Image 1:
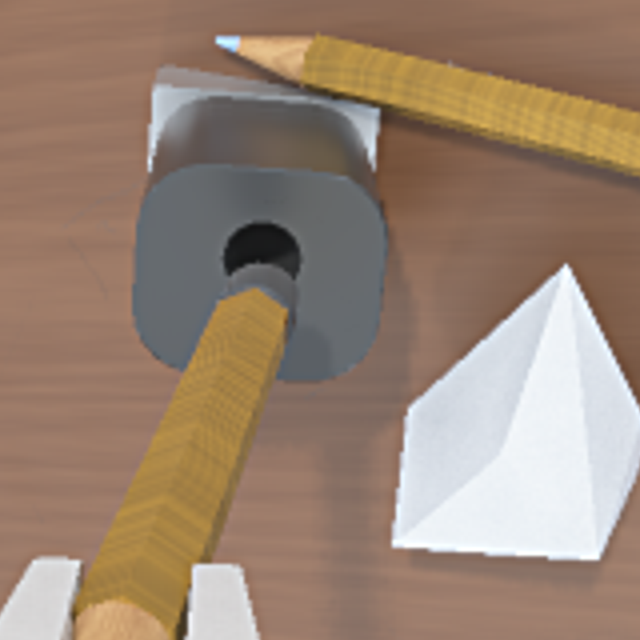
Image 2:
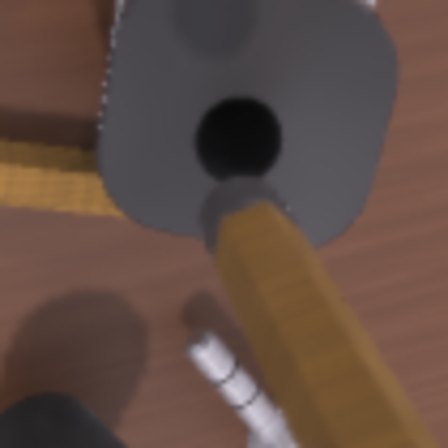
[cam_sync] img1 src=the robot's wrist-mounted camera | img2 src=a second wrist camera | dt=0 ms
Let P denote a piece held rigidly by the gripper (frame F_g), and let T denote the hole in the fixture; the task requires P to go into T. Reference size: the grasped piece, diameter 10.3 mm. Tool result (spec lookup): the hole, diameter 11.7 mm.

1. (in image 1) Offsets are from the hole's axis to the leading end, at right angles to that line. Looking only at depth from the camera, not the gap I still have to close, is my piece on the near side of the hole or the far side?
It's on the near side.

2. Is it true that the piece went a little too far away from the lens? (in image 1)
No

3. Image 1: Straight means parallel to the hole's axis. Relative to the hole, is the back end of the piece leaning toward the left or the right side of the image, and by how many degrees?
Toward the left side, 8 degrees

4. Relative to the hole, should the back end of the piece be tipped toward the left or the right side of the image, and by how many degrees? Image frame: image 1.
Toward the right side, 8 degrees

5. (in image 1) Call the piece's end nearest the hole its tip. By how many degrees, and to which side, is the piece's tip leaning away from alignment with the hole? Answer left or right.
8 degrees, right
